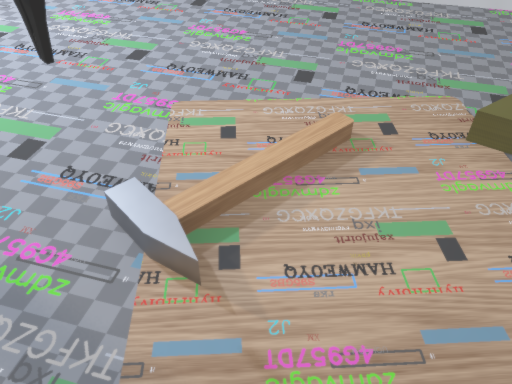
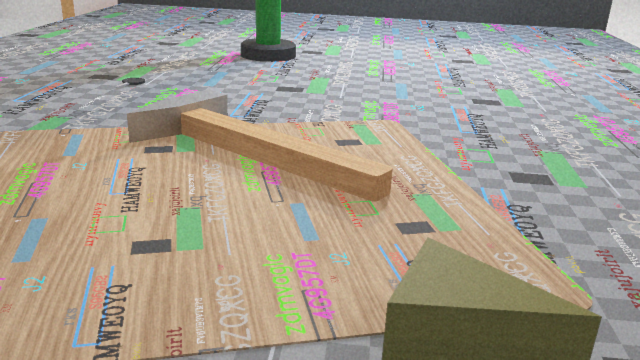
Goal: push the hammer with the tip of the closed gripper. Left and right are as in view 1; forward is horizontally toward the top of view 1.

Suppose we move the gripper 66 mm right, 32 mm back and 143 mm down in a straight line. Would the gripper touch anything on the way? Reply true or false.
true
